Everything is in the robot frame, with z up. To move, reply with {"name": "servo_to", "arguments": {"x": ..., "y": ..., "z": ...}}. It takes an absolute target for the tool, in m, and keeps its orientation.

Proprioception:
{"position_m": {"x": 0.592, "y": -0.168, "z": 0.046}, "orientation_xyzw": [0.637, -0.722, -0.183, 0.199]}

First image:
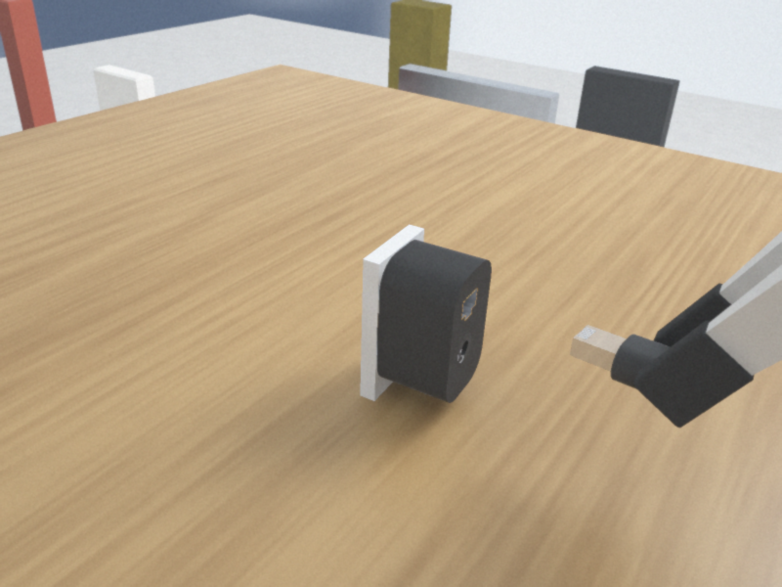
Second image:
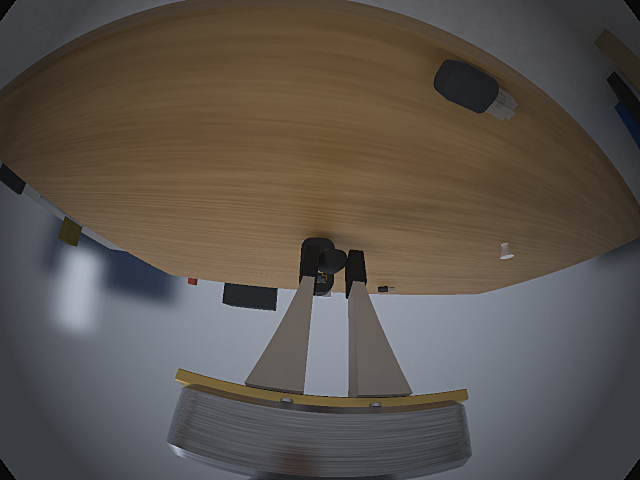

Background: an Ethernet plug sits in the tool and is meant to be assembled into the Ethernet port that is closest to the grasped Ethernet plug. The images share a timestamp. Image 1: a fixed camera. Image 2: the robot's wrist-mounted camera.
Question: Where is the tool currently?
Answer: {"x": 0.592, "y": -0.168, "z": 0.046}
